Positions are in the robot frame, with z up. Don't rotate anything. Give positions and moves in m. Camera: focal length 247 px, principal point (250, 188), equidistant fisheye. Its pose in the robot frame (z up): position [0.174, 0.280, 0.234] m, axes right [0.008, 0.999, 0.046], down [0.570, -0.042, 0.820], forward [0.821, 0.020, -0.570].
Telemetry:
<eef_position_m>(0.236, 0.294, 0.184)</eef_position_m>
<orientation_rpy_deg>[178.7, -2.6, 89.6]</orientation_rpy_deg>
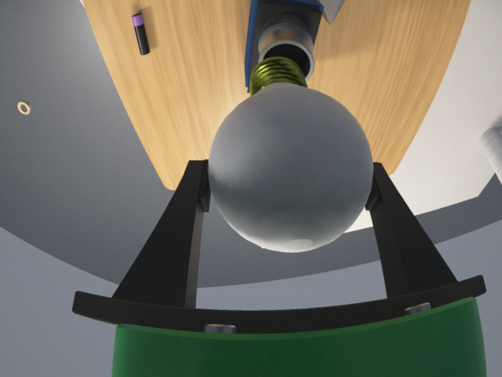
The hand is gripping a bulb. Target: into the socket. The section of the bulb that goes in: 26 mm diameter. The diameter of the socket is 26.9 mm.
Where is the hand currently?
(0.236, 0.294, 0.184)
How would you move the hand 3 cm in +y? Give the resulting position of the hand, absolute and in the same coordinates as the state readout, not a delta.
(0.236, 0.324, 0.184)
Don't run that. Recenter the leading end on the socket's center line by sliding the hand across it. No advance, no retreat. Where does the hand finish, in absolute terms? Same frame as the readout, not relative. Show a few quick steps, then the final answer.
Now at (0.236, 0.294, 0.184)
Move by (0.003, 0.005, 0.001)
x: 0.236 + 0.003 = 0.239
y: 0.294 + 0.005 = 0.299
z: 0.184 + 0.001 = 0.185
Final answer: (0.239, 0.299, 0.185)
